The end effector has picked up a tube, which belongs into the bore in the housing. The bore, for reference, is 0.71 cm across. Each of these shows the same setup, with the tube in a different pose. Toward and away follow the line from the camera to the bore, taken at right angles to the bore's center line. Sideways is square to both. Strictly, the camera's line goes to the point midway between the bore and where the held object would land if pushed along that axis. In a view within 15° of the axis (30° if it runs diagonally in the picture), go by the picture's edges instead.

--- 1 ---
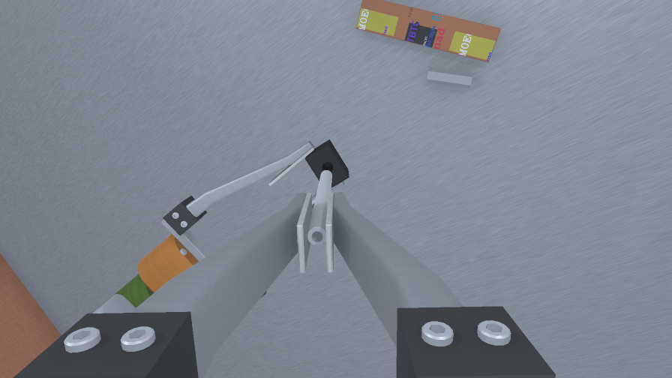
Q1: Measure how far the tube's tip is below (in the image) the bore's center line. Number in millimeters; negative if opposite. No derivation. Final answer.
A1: 0.0
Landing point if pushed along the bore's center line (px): (327, 167)

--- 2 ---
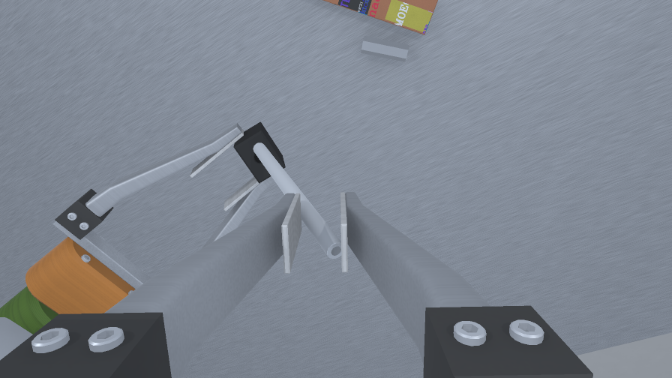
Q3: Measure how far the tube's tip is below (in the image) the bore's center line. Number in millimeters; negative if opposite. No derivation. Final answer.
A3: -6.3
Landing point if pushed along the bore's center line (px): (259, 146)

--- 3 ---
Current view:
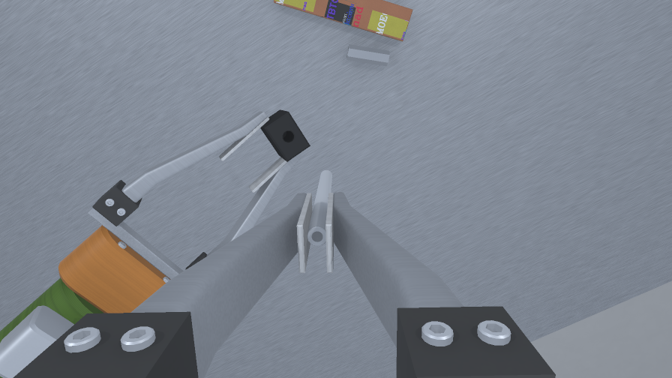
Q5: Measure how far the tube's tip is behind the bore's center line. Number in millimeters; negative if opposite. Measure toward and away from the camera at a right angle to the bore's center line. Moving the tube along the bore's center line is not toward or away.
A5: +24.6
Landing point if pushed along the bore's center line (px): (314, 167)
